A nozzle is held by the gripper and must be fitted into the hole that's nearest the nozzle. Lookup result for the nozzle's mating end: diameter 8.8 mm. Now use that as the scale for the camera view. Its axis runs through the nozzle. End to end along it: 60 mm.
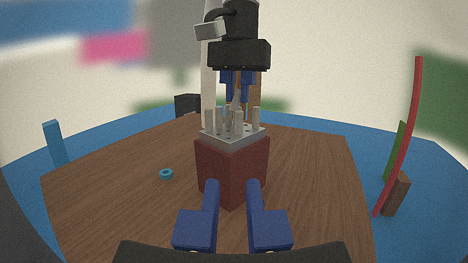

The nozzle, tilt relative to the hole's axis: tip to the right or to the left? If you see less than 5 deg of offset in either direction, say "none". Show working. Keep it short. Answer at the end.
Tip at (229, 118)
50 mm back along its center line: (238, 94)
If it were straight, that would be at (229, 92)
The difference has a component of 9.2 px to the right
At about 0.54 px/mm, that's 9.2 / 0.54 = 17.0 mm
Its tail end leans asin(17.0 / 50) = 20° that way, so its tip points to the left
Answer: Left
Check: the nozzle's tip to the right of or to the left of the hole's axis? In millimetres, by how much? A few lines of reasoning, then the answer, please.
Tip at (229, 118), hole at (228, 131)
Gap along the axis ≈ 23.2 mm
Pushed straight in, it lands at (229, 130)
Its miss has a component of 1.0 px to the right
Scale that way ≈ 0.52 px/mm
Offset = 1.0 / 0.52 = 1.9 mm
Answer: 1.9 mm right
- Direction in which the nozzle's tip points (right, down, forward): [-0.35, 0.91, 0.22]
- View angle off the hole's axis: 70 deg
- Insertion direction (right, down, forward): [-0.01, 0.94, 0.34]
